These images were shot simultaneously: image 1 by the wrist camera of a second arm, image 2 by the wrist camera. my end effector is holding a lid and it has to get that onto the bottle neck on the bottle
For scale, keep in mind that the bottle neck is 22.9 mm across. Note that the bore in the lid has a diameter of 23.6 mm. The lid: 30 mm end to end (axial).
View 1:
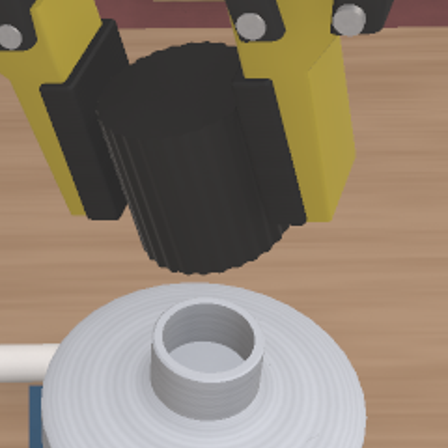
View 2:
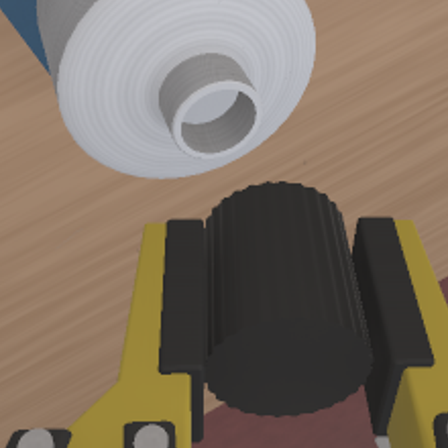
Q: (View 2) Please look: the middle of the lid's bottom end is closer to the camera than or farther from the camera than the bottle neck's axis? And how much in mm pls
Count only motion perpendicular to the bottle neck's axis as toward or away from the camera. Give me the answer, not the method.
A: 2.1 mm farther
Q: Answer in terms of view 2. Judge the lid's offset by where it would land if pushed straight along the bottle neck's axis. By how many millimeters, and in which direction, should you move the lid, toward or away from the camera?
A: 2.1 mm toward the camera
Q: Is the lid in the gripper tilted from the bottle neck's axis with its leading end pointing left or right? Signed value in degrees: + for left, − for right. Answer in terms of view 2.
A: -16
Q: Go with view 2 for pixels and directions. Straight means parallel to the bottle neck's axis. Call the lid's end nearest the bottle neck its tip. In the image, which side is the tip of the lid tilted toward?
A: Right
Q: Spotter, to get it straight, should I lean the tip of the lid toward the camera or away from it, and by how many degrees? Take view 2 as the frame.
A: Toward the camera, 6°
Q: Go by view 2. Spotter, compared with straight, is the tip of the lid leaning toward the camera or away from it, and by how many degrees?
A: Away from the camera, 6°
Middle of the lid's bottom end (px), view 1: (216, 222)
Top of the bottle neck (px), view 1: (208, 337)
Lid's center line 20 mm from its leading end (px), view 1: (190, 136)
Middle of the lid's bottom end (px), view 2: (273, 232)
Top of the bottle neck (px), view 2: (219, 122)
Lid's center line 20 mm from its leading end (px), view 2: (282, 318)
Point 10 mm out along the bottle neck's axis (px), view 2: (233, 148)
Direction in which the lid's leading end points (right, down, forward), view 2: [-0.06, -0.57, 0.82]
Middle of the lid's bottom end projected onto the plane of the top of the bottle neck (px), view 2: (219, 129)
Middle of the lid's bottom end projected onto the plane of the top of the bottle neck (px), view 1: (205, 345)
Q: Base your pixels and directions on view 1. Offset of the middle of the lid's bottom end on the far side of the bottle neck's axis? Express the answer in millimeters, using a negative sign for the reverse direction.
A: -2.2
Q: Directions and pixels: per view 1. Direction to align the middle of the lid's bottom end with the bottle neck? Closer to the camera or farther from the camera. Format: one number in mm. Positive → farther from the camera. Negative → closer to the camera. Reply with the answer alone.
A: +2.2
